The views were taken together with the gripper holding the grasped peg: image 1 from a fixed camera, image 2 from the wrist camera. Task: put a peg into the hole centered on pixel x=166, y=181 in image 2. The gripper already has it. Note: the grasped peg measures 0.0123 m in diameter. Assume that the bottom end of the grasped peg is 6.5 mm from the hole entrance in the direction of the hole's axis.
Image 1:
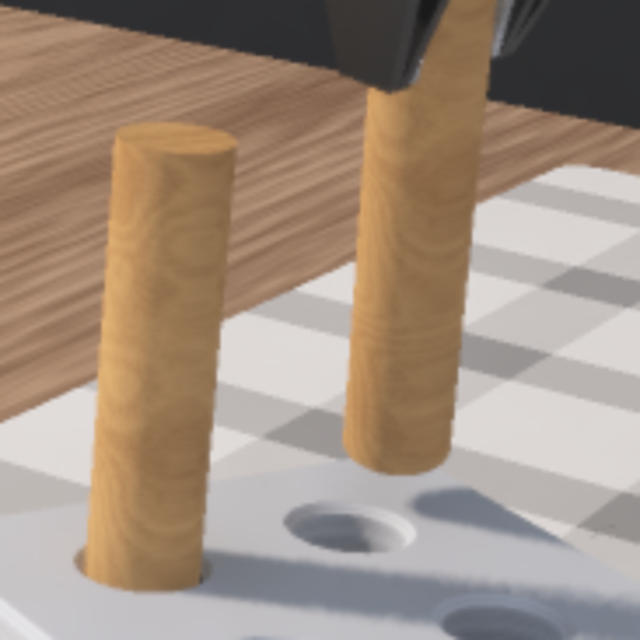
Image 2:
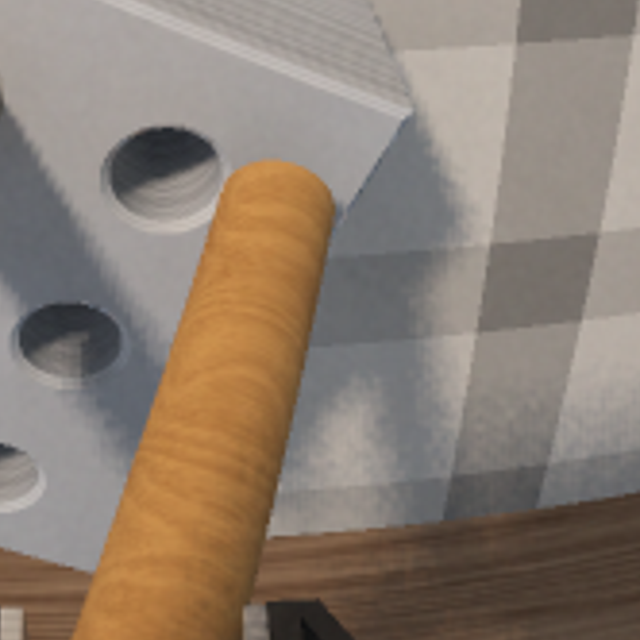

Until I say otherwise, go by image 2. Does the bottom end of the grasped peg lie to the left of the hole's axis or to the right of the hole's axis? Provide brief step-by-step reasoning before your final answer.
Tip at (277, 205), hole at (166, 181)
Gap along the axis ≈ 6.5 mm
Pushed straight in, it lands at (270, 171)
Its miss has a component of 104.9 px right
Scale that way ≈ 9.13 px/mm
Offset = 104.9 / 9.13 = 11.5 mm
So: Right
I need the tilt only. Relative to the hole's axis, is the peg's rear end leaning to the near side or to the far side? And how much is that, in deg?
Far side, 5°
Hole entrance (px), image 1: (349, 526)
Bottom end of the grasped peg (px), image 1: (396, 442)
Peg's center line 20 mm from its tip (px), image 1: (409, 297)
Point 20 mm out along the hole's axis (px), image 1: (367, 356)
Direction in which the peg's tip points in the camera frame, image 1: [-0.02, 0.83, 0.56]
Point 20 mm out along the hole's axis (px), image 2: (173, 295)
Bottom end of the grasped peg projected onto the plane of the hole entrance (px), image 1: (391, 495)
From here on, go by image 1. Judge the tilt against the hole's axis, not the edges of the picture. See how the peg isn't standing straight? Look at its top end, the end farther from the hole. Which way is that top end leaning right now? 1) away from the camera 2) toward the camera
2
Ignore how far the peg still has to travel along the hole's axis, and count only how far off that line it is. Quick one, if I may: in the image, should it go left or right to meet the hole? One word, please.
left
